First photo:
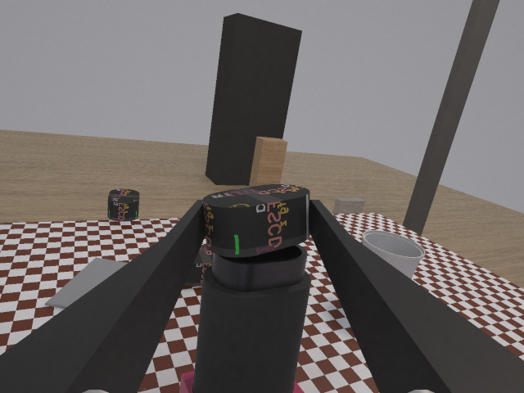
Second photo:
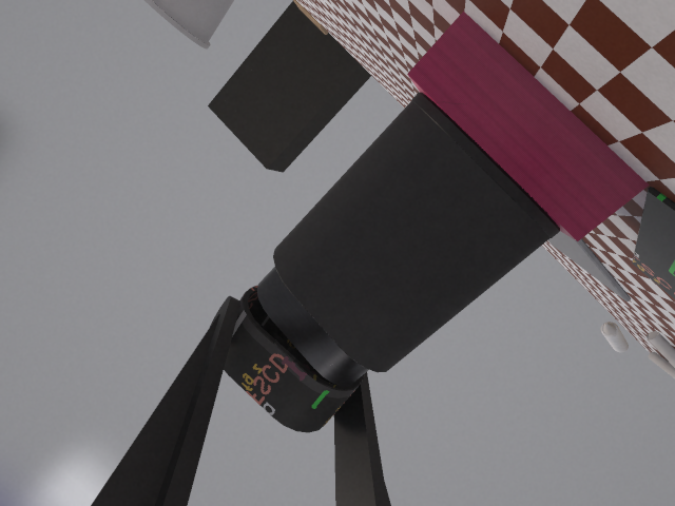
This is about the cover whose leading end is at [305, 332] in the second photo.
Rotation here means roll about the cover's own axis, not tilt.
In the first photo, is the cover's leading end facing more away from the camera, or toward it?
Away

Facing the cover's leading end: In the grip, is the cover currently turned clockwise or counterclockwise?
Clockwise

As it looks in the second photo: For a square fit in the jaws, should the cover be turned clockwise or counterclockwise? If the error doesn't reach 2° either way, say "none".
Counterclockwise
